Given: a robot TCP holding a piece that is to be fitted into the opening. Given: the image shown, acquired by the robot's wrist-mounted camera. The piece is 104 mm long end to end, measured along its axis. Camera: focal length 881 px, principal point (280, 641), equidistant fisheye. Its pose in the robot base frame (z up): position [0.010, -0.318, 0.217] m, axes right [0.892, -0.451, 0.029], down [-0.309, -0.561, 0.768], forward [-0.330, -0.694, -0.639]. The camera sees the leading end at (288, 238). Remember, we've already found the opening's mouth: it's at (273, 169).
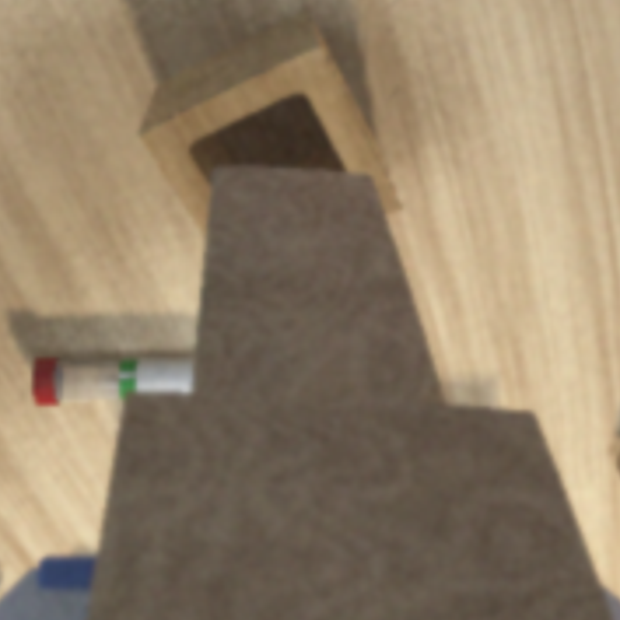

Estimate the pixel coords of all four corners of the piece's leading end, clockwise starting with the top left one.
(216, 167), (371, 176), (354, 306), (211, 300)

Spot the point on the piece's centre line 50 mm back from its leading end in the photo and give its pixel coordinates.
(304, 410)

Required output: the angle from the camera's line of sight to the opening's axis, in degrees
20 degrees

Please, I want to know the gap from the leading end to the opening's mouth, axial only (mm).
37.9 mm

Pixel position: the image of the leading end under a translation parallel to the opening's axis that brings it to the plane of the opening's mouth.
(281, 164)

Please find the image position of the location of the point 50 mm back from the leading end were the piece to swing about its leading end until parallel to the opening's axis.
(304, 410)

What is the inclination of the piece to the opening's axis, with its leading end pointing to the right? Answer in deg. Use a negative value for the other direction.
0

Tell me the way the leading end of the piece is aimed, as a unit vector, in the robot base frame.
[0.00, 0.00, -1.00]

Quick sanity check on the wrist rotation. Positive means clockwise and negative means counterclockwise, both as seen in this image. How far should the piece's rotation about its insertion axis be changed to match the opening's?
-31°

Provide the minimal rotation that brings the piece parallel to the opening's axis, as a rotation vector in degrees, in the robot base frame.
[0, 0, 0]
